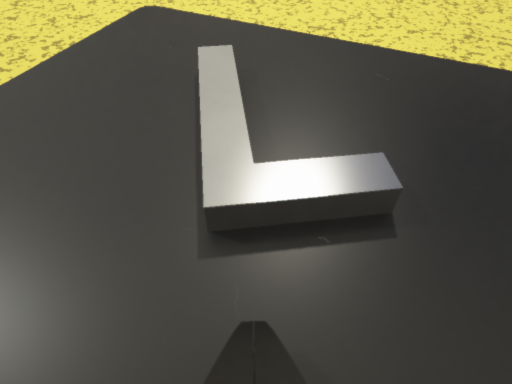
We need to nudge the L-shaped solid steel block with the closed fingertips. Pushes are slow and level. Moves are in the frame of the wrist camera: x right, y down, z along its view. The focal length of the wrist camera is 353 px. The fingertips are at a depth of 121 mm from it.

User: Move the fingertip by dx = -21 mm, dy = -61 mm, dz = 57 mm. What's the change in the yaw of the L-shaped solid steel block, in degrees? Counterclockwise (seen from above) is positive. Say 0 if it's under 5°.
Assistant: -11

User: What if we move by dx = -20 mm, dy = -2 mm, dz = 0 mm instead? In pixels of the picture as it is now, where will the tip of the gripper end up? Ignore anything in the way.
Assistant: (195, 333)

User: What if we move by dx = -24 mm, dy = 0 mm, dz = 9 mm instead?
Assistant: (187, 329)

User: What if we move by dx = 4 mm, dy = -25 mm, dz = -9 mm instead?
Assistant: (265, 271)
